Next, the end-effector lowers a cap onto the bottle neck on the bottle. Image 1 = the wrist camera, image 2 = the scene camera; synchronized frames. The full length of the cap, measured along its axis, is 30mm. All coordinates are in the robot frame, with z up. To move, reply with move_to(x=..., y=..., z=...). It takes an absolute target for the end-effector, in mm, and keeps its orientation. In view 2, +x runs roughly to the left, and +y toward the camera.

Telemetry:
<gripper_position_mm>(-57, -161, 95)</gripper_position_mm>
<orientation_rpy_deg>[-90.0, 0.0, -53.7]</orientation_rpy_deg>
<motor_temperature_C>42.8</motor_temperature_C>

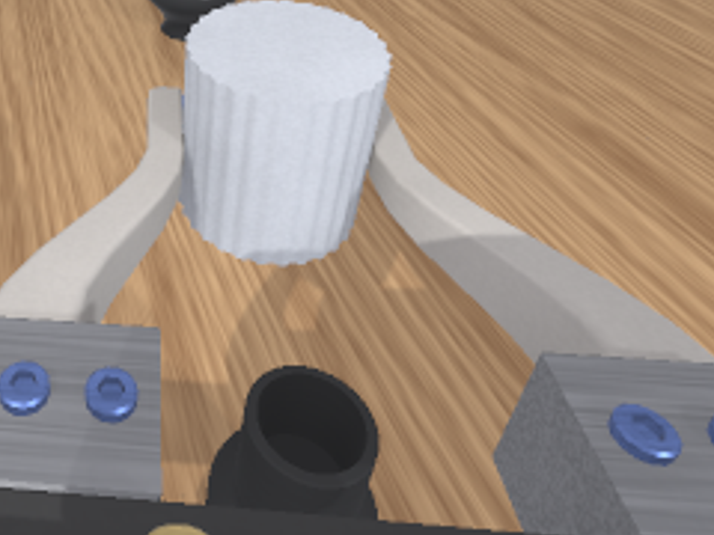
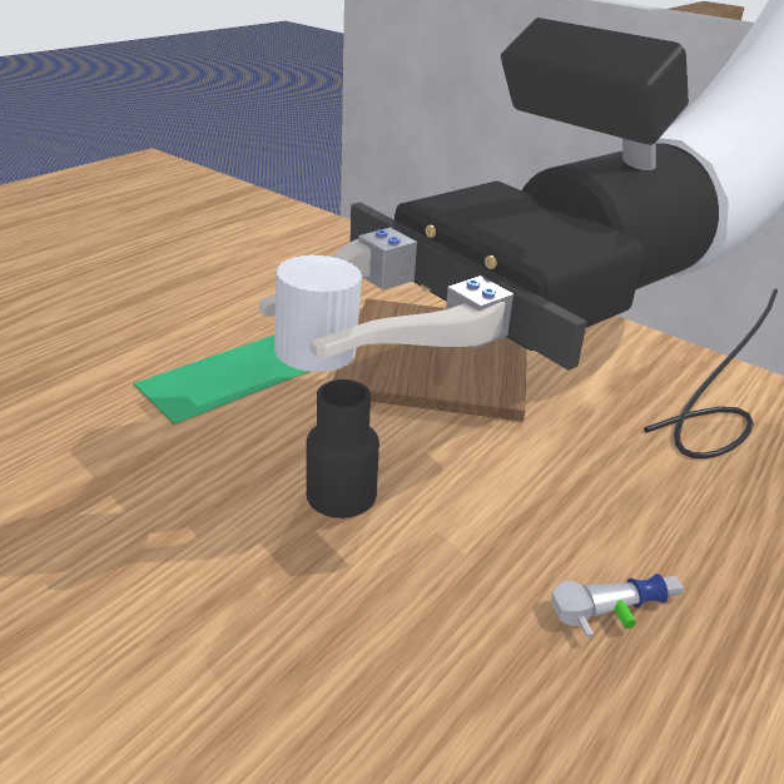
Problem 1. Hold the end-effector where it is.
move_to(x=-57, y=-161, z=95)
